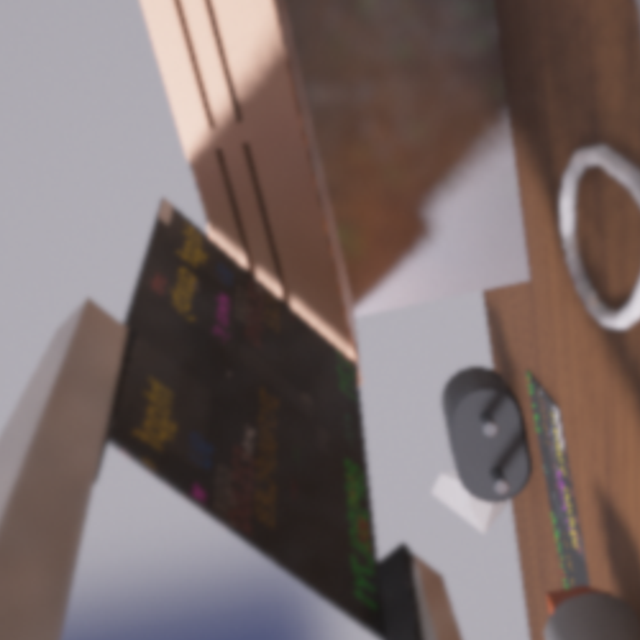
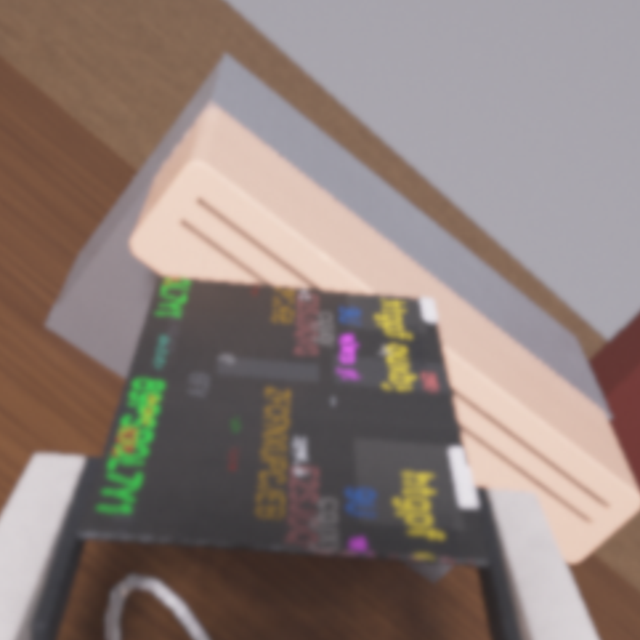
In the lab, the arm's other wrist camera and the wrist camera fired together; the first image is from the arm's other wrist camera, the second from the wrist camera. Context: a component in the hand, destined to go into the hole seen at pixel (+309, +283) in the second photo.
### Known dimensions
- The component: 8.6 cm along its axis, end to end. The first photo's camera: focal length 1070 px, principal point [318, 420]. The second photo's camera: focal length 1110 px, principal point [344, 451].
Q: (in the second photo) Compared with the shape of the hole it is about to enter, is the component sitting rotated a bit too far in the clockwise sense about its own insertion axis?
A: No

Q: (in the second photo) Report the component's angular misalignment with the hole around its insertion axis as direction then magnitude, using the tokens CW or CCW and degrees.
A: CCW 33.4

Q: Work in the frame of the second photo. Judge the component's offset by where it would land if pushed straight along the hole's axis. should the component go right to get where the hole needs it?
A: yes

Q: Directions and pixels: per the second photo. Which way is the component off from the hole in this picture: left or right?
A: left
